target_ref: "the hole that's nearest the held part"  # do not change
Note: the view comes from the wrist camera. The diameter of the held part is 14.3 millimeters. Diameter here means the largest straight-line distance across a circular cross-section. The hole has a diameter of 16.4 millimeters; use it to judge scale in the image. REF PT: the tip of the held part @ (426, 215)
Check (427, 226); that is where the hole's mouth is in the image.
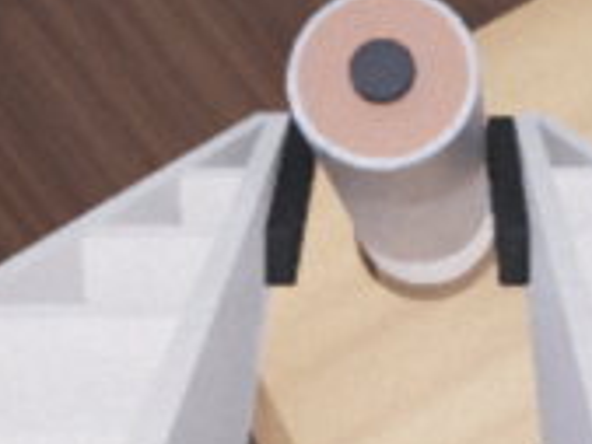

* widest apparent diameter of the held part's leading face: 139 px
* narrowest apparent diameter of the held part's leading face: 135 px
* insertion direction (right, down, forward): [0.04, 0.32, 0.95]
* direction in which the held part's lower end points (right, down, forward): [0.04, 0.35, 0.93]
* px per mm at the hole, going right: 9.1
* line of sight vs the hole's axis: 10°
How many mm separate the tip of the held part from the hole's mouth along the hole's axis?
Hard to tell when looking along the axis: probably 6 to 25 mm. A side view would help.
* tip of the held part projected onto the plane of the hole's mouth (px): (432, 231)
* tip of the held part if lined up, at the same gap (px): (420, 209)
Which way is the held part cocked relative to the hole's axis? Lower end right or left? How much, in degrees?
0°
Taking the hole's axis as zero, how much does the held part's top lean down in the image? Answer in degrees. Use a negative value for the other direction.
-2
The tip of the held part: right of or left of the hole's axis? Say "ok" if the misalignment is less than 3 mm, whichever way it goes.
ok
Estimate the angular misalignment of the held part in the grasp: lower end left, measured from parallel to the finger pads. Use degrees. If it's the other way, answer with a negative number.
-4
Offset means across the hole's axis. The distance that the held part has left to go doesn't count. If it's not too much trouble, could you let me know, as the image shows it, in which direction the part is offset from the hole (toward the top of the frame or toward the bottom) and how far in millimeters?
Toward the bottom of the frame, 0.6 mm
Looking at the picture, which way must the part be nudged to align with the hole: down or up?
Up
